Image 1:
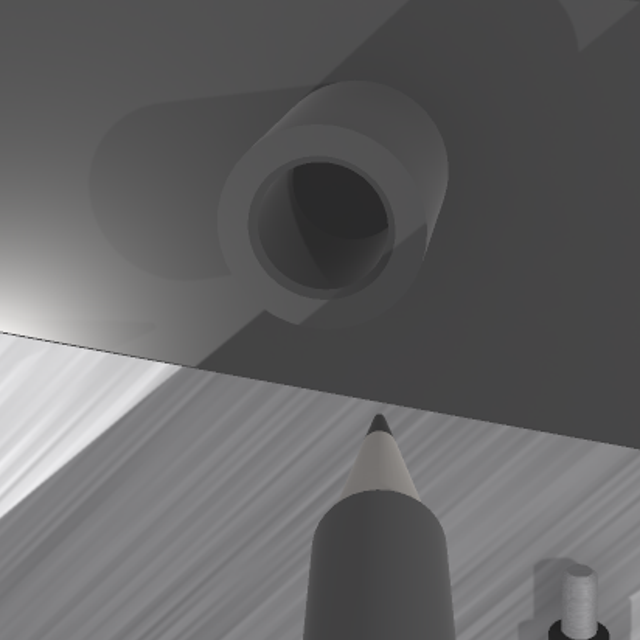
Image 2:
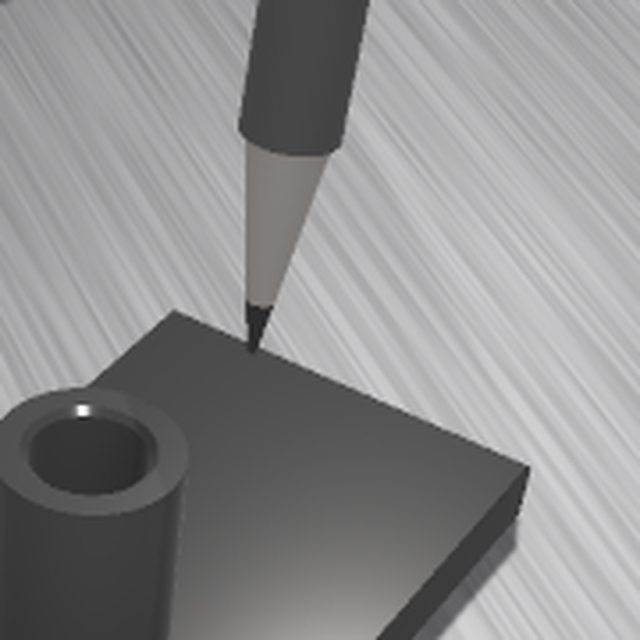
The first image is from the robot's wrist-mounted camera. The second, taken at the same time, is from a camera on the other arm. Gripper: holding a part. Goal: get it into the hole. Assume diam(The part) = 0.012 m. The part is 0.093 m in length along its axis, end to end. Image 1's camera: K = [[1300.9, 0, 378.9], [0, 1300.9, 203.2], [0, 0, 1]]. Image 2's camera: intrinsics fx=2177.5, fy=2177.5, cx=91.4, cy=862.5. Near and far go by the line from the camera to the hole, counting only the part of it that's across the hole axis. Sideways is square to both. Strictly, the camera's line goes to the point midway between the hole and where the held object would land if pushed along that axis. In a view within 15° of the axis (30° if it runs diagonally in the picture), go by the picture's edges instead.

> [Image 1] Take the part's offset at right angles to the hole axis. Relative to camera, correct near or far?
Near

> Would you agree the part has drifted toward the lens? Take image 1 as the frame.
No

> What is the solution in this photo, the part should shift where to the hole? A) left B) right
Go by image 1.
A

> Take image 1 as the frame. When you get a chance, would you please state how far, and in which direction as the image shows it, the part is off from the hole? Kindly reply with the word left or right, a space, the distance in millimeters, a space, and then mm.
right 14.9 mm

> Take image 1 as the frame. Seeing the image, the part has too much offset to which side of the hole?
The right

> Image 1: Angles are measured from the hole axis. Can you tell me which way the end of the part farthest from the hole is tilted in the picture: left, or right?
Right

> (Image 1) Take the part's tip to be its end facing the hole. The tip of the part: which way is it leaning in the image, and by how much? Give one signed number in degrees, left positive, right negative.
7°
